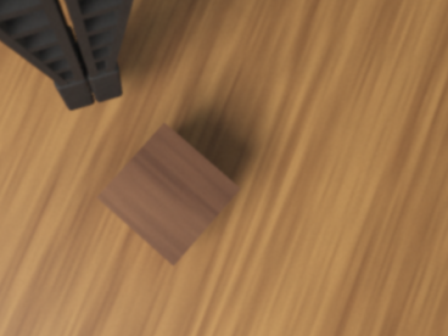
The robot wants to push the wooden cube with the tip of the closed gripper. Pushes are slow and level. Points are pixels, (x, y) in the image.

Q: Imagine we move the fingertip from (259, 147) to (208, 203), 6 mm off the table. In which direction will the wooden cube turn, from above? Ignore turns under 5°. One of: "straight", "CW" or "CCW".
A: CW
